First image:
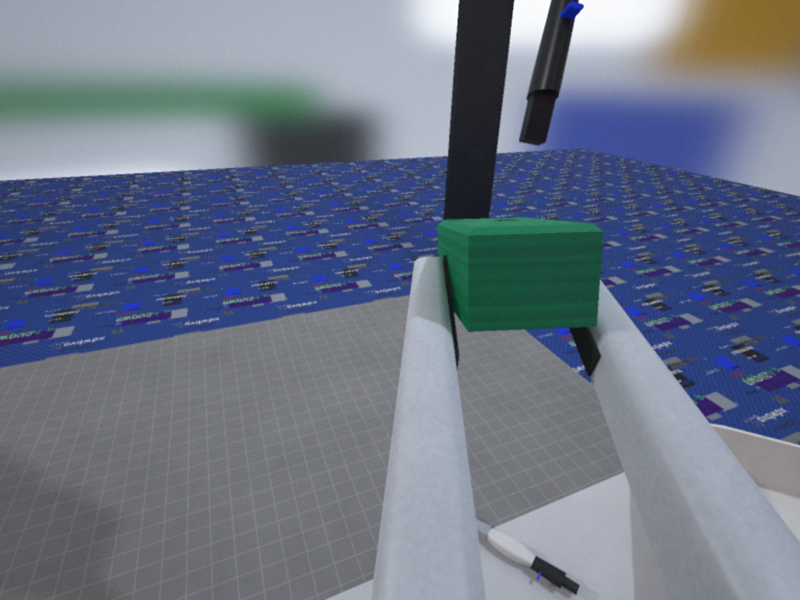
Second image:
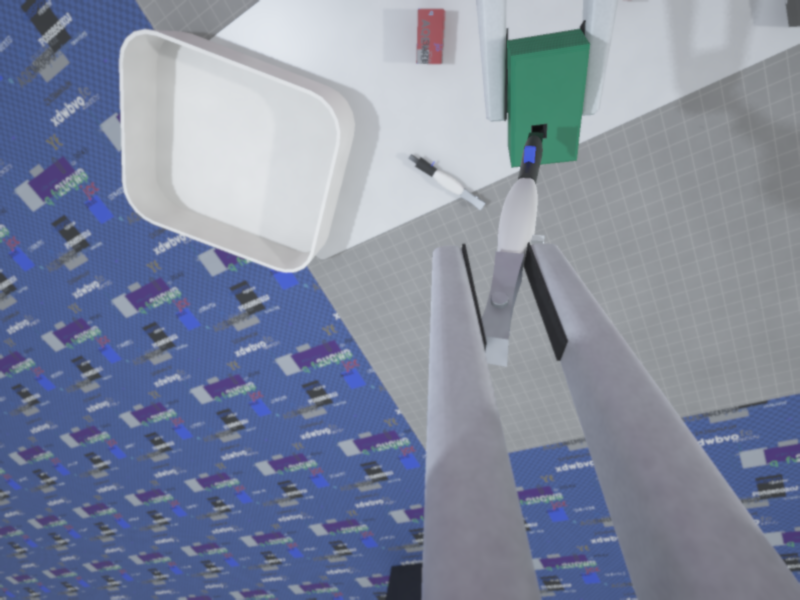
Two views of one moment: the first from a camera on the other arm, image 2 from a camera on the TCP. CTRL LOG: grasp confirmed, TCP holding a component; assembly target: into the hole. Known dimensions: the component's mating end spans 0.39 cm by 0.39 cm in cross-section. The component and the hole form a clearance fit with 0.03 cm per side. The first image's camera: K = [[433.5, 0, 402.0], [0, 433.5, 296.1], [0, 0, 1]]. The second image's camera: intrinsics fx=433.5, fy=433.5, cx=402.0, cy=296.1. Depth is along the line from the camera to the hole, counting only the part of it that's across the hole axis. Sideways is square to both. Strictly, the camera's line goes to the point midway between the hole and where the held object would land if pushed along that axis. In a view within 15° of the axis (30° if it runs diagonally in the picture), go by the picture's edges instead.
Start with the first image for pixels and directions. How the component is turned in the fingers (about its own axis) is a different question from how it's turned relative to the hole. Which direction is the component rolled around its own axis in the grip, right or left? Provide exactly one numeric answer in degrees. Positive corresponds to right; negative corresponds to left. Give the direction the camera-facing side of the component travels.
7.5
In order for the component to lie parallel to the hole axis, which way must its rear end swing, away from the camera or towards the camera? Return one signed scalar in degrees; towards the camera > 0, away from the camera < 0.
4.0
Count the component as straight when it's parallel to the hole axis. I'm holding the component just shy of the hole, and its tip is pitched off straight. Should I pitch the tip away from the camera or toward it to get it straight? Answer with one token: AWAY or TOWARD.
AWAY
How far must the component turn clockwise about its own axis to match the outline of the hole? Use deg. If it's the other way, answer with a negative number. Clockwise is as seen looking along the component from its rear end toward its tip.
-2.4
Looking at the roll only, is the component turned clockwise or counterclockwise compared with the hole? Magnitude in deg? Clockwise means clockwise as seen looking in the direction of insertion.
2.4° clockwise
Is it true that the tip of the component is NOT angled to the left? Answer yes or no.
no
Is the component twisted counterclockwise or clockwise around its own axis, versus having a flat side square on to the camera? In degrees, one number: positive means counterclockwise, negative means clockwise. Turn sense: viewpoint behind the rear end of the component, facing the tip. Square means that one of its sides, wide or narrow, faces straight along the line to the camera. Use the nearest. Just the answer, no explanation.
15.0
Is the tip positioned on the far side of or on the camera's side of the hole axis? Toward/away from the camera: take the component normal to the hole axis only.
Camera's side
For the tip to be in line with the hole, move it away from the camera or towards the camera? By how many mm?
3.6 mm away
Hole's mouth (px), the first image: (507, 220)
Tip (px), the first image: (531, 142)
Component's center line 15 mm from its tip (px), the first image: (552, 53)
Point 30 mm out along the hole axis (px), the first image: (511, 54)
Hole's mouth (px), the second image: (539, 131)
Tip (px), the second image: (535, 139)
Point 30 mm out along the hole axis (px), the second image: (553, 183)
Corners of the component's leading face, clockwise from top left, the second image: (528, 132), (543, 132), (542, 145), (527, 145)
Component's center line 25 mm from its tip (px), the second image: (525, 188)
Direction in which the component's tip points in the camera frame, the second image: [0.30, -0.71, 0.64]
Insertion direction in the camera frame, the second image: [0.09, -0.71, 0.70]
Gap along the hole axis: 14.0 mm
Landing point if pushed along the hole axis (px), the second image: (530, 117)
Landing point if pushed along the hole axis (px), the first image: (529, 220)
